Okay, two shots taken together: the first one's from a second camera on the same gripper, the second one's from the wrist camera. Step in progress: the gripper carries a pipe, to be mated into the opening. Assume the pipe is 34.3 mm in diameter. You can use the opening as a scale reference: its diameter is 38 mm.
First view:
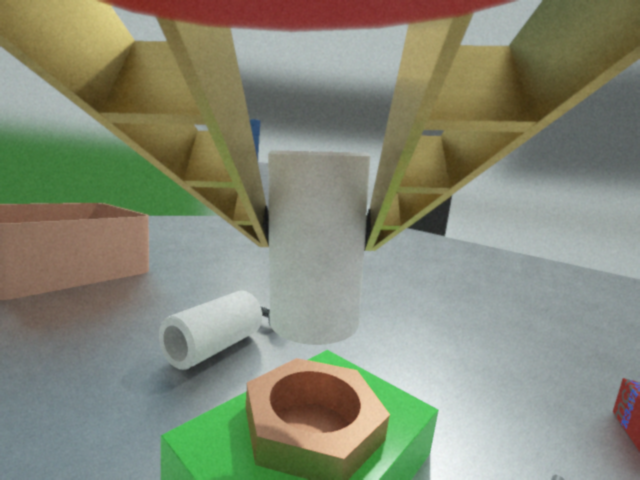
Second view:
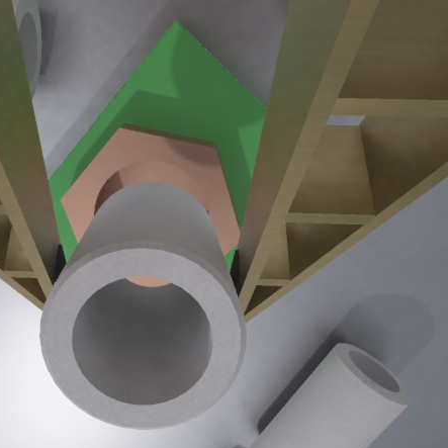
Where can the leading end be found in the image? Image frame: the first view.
(314, 319)
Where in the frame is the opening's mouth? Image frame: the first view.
(315, 397)
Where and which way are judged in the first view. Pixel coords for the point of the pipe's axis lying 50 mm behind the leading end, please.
(318, 189)
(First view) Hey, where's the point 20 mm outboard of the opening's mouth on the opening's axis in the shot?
(319, 354)
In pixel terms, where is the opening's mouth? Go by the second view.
(150, 219)
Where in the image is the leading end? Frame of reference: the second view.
(151, 246)
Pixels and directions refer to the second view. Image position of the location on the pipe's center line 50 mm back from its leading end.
(144, 314)
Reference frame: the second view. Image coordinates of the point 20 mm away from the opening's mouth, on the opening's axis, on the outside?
(144, 237)
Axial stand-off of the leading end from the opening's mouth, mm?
36.0 mm
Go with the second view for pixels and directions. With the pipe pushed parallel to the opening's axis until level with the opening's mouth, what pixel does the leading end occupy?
(162, 211)
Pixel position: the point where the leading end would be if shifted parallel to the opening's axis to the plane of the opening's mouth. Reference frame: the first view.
(306, 401)
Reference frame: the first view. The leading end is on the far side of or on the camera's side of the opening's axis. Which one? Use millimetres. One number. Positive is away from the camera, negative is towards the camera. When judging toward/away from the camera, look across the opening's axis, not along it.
-3.0
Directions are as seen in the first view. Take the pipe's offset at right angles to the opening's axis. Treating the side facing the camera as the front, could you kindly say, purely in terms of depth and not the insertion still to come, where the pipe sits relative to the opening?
In front of it
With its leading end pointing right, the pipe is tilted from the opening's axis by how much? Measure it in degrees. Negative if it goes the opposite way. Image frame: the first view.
4
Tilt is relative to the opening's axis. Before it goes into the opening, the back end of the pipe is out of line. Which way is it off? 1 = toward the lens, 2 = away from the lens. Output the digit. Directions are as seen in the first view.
1
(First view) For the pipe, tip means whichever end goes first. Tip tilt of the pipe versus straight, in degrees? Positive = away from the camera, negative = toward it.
+4°
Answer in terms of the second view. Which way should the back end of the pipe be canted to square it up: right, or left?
It should be canted left.
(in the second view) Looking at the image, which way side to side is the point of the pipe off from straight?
Left
